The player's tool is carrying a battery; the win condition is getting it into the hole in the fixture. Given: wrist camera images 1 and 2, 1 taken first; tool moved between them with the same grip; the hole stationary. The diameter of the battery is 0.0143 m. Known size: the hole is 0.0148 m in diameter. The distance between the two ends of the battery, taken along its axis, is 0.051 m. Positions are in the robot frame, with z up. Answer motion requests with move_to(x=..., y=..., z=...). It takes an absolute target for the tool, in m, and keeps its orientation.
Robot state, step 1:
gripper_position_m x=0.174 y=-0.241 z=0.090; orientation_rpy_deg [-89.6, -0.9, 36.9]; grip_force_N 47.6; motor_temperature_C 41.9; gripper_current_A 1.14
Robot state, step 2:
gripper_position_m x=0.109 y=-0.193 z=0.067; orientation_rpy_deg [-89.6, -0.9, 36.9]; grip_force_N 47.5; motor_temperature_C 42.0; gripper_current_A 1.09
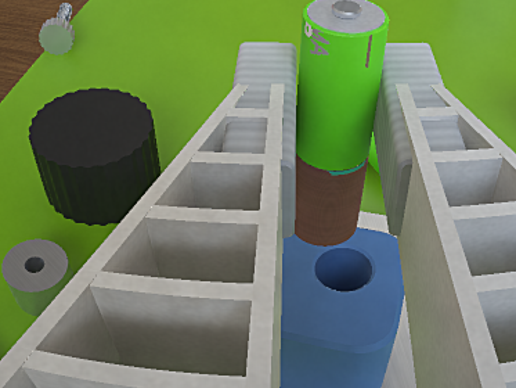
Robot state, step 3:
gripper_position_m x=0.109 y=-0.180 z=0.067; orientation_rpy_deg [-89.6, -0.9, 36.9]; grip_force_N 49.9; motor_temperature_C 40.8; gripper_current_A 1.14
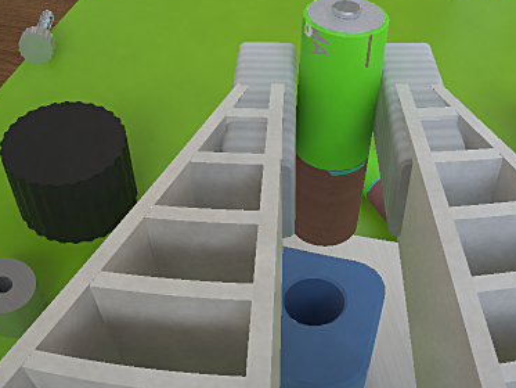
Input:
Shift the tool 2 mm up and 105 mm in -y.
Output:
move_to(x=0.109, y=-0.285, z=0.069)

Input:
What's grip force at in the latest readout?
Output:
49.9 N
